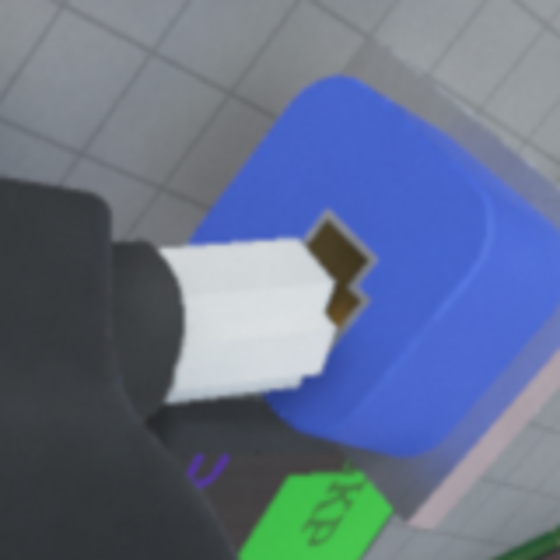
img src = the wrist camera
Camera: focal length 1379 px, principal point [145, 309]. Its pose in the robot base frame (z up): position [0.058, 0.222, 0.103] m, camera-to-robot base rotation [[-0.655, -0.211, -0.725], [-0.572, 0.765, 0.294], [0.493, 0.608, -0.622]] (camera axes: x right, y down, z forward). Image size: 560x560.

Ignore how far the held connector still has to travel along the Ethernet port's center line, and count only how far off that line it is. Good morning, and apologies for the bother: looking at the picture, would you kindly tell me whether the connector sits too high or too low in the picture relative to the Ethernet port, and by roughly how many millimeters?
Too low, by 2.6 mm
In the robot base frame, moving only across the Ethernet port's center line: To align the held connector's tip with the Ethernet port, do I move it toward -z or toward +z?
-z
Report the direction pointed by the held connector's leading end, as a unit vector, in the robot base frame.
[-0.88, -0.45, 0.12]
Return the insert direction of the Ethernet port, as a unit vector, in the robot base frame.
[-1.00, 0.00, 0.00]
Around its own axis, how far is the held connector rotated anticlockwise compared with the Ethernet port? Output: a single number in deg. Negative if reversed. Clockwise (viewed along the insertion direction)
0.0
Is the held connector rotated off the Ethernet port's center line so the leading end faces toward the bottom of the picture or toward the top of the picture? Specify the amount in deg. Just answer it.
up, 22.1°
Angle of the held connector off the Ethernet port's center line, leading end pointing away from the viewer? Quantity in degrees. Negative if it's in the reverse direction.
-17.2
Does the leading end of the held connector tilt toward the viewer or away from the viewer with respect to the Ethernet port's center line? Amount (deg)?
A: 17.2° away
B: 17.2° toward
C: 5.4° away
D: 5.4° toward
B
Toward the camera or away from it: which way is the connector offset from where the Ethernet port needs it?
Toward
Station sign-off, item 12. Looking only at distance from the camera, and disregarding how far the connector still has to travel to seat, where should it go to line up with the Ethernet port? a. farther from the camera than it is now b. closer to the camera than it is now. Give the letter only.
a
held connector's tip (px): [299, 312]
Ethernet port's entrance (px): [310, 287]
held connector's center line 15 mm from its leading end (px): [150, 328]
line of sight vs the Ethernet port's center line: 37.4°
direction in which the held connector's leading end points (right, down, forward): [0.90, -0.09, 0.44]
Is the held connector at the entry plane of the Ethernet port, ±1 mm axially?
no
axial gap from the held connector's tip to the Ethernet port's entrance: 8.3 mm
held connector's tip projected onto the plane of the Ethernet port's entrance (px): [350, 331]
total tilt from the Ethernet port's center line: 27.8°
